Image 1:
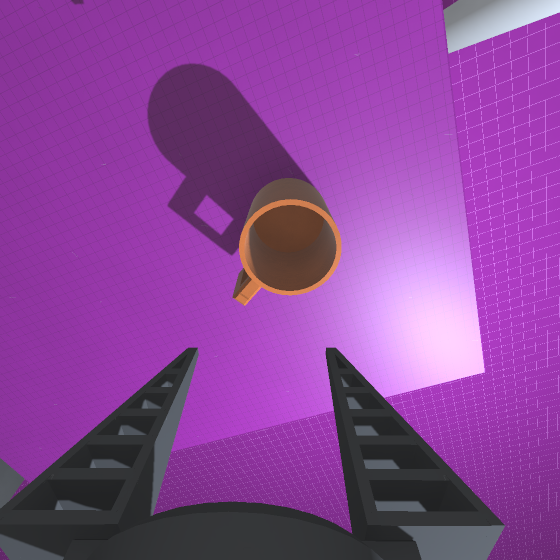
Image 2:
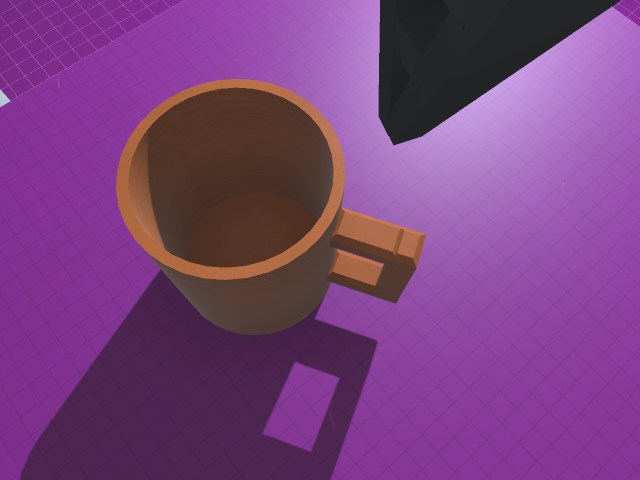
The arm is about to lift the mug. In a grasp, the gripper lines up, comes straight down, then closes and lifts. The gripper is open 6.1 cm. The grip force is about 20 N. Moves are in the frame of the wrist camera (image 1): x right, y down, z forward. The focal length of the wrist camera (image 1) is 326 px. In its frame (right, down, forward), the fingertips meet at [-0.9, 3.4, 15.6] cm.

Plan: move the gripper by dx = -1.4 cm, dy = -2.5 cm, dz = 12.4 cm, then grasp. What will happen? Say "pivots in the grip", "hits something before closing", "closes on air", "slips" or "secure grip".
slips
